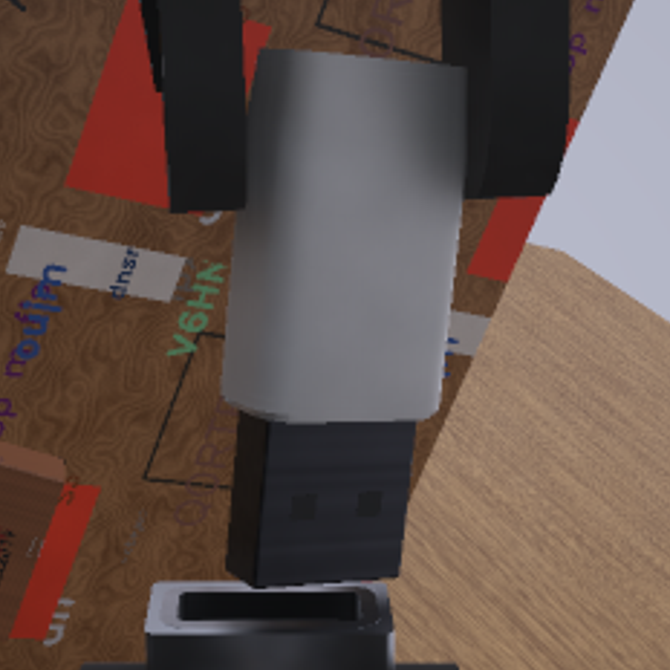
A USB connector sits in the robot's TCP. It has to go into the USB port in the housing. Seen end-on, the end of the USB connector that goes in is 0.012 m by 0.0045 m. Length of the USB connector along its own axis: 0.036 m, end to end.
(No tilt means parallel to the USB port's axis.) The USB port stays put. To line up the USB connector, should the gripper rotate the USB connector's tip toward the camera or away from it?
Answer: Rotate the tip 5° away from the camera.

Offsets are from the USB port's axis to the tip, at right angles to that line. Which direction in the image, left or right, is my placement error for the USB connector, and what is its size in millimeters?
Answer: Right, 3 mm

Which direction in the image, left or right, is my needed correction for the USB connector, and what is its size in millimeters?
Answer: Left, 3 mm

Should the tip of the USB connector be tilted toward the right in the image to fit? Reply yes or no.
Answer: yes

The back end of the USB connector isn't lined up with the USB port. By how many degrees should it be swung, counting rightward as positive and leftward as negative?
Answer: -5°

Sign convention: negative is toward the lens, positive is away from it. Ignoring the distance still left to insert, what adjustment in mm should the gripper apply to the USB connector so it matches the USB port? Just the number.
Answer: -2

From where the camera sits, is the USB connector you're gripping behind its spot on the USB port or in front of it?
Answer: Behind

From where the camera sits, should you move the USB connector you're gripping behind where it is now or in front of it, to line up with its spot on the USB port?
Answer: In front
